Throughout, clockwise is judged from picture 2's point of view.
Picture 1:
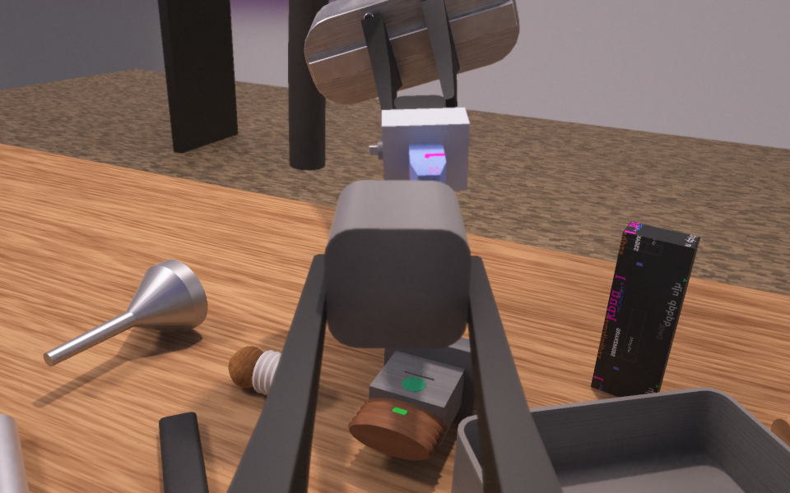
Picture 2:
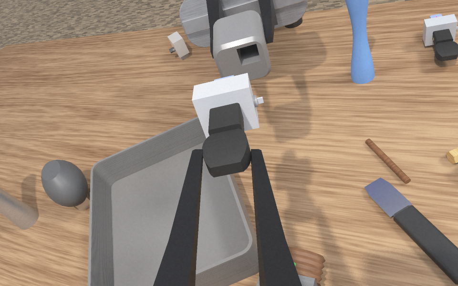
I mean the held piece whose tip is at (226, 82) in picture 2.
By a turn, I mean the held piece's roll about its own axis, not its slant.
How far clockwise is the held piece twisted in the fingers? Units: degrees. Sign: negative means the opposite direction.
-15
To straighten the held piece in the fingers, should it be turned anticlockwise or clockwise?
Clockwise
